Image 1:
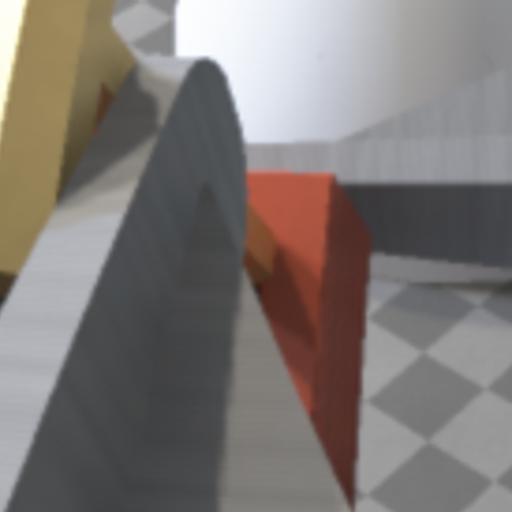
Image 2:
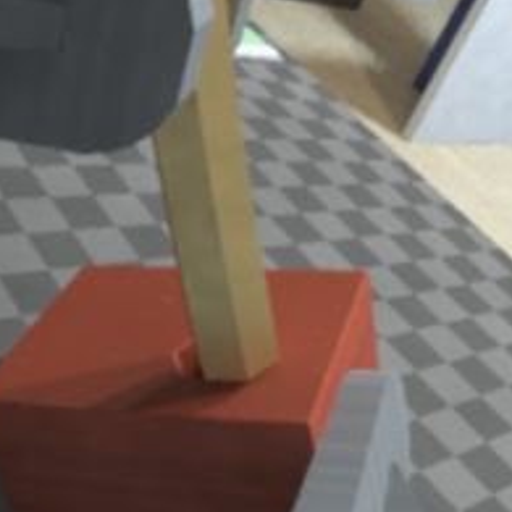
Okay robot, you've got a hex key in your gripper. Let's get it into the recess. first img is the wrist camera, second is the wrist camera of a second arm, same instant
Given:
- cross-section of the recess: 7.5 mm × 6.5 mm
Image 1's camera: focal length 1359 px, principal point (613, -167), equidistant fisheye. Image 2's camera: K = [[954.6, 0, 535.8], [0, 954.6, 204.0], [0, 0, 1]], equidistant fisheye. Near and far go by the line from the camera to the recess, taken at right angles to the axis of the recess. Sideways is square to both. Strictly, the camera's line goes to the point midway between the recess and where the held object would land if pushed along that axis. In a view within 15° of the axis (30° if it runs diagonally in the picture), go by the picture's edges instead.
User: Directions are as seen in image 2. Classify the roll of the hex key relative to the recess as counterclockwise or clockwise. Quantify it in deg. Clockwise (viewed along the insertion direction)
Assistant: 1 degree counterclockwise

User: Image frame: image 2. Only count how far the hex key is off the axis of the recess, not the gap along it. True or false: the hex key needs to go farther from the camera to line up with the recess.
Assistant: True

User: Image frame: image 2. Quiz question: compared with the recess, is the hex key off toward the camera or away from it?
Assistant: Toward it

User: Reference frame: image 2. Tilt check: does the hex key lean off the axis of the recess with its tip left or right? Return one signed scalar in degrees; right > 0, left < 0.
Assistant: 1
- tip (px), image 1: (239, 255)
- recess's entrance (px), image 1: (219, 280)
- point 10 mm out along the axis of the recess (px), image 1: (178, 239)
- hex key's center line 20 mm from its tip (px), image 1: (156, 164)
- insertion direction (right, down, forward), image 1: [0.03, 0.57, 0.82]
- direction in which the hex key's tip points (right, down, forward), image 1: [0.03, 0.56, 0.83]
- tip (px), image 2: (238, 362)
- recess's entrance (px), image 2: (219, 352)
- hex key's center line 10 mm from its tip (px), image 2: (214, 242)
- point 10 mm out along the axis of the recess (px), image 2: (197, 235)
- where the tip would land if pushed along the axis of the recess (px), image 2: (238, 364)
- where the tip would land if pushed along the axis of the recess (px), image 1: (240, 256)
